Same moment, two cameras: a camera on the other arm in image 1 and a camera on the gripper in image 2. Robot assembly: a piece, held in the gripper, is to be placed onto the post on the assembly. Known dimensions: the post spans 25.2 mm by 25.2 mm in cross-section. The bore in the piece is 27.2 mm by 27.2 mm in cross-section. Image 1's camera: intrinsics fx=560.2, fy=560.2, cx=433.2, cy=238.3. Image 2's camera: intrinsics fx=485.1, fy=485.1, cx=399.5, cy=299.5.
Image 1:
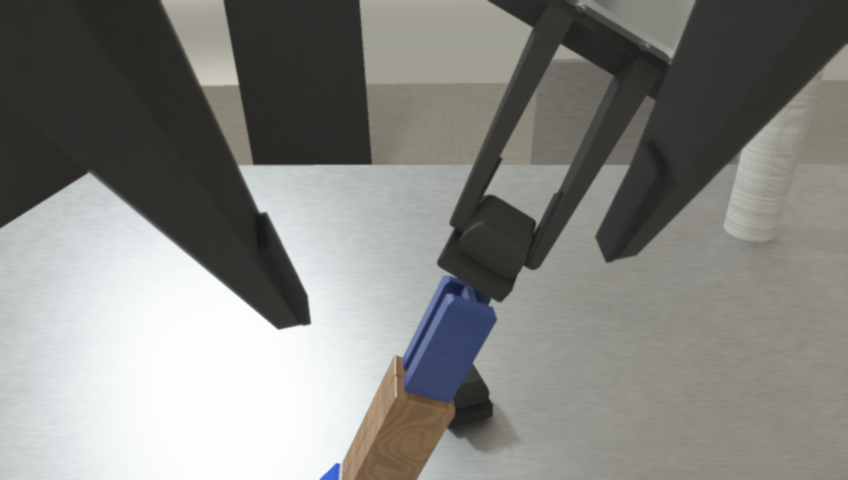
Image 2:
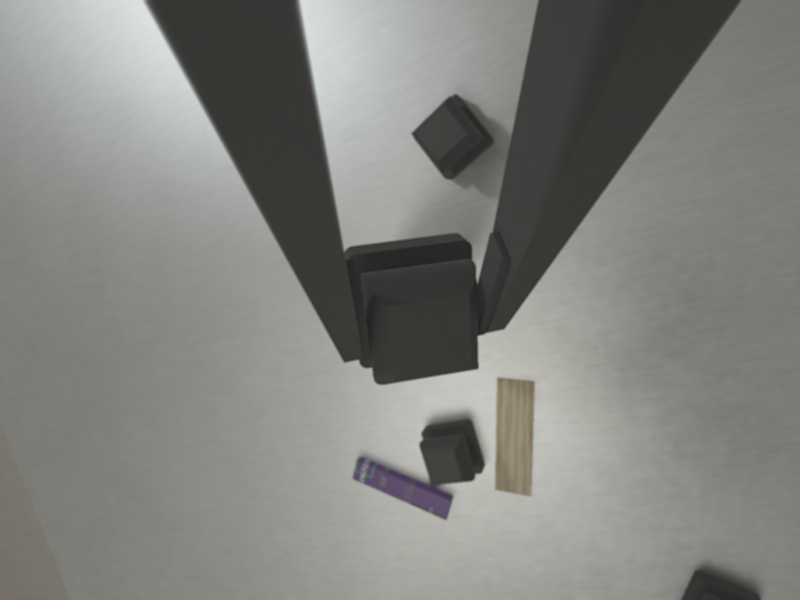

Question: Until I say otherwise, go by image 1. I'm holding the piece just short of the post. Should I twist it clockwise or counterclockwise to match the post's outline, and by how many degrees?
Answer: Counterclockwise, 17 degrees.

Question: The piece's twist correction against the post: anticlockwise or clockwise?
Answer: The twist correction is anticlockwise.

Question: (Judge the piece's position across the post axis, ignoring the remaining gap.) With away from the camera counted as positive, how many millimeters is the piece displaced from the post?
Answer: 3.2 mm

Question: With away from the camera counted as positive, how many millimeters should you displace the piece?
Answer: -3.2 mm

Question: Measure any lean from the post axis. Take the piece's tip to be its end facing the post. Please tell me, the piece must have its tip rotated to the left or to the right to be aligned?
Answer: To the right.

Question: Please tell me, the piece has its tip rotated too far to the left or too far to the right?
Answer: Too far to the left.

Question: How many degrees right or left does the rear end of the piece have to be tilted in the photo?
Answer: 8° left.

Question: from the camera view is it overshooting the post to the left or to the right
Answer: to the left

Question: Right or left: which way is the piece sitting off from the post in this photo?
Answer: left

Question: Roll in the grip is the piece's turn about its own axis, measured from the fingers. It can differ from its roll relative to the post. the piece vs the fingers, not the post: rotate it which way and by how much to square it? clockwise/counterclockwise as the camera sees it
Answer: counterclockwise, 3°

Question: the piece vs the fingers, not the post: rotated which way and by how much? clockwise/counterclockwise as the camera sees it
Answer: clockwise, 3°

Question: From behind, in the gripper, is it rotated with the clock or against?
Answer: with

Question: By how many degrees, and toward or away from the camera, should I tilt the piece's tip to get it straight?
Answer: 20 degrees, toward the camera.

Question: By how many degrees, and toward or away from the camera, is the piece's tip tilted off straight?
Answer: 20 degrees, away from the camera.

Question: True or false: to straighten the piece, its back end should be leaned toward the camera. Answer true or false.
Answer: false
